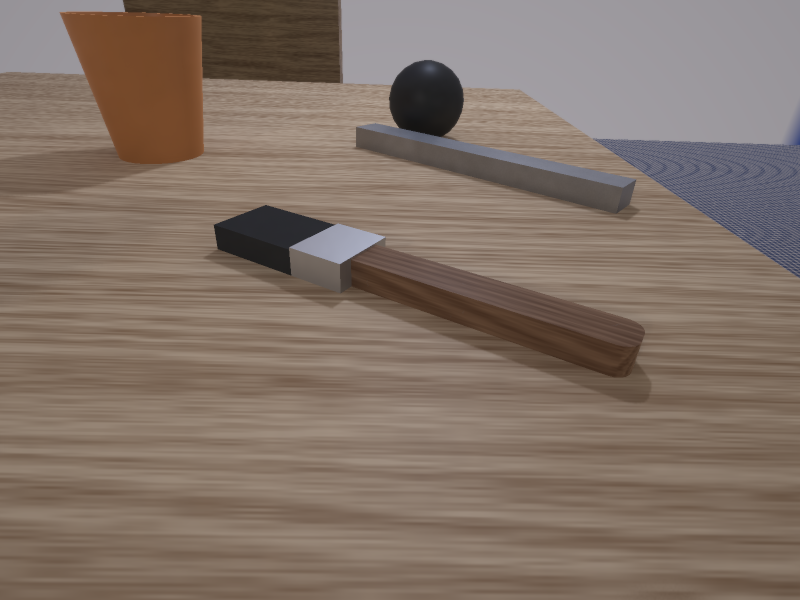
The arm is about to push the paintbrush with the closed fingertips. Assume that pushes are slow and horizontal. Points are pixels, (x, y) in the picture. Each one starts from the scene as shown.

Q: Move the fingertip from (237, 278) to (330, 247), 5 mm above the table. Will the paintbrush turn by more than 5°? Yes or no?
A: Yes

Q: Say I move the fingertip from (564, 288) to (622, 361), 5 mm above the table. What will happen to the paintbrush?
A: It slides, and turns clockwise by about 10° (seen from above).

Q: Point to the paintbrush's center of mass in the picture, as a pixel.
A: (377, 268)
